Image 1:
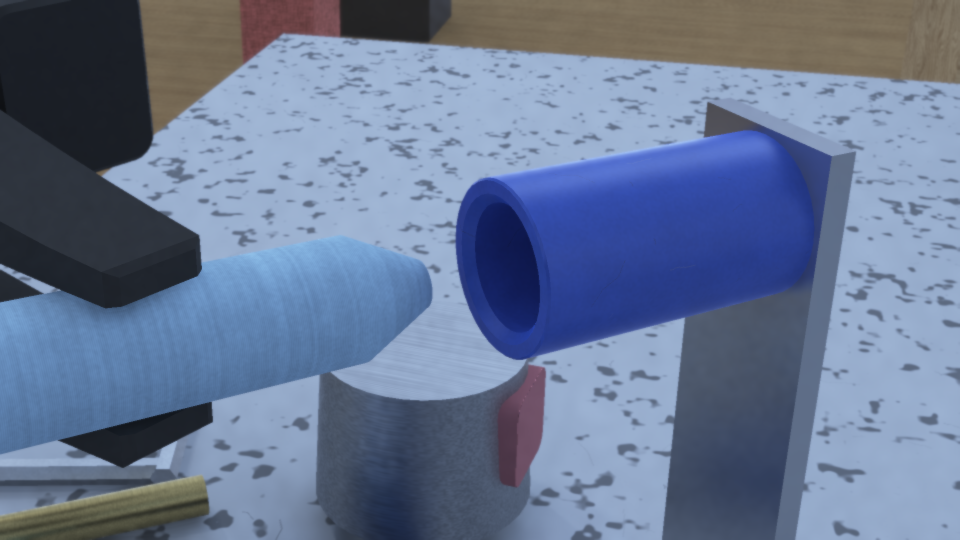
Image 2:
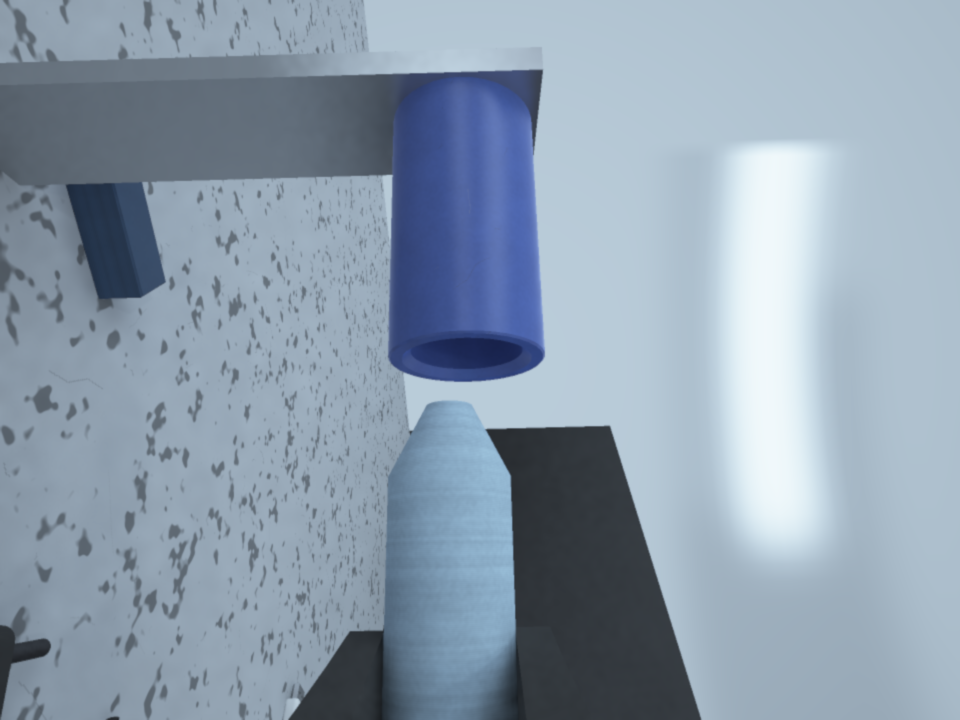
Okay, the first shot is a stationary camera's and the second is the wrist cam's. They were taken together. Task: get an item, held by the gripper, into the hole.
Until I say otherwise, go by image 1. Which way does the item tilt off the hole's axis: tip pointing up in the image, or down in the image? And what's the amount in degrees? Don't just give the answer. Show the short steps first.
Tip at (421, 283)
50 mm back along its center line: (132, 348)
If it were straight, that would be at (132, 346)
The difference has a component of 1.3 px down in the image
At about 6.48 px/mm, that's 1.3 / 6.48 = 0.2 mm
Its back end leans asin(0.2 / 50) = 0° that way
So: 0°
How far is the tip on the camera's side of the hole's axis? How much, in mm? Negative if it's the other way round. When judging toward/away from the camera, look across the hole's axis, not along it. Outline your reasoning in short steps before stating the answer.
Image 1: tip at (421, 283), hole at (499, 269)
Image 2: tip at (449, 406), hole at (466, 360)
Let g be the gap along the axis, d the offset away from image 1's camera, and s the offset downward in image 1
s ≈ -0.6 mm
In image 1 it looks 13.6 mm out along the axis: 0.88 g + 0.47 d = 13.6
In image 2 it looks 8.5 mm out along the axis: 0.95 g - 0.27 d + 0.16 s = 8.5
Solving: g = 11.3 mm, d = 7.8 mm
So: -7.8
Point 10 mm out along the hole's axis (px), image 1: (447, 281)
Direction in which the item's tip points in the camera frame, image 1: [0.87, -0.19, 0.46]
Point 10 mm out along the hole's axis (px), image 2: (467, 408)
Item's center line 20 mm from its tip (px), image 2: (449, 516)
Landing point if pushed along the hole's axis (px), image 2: (448, 349)
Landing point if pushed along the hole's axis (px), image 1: (477, 271)
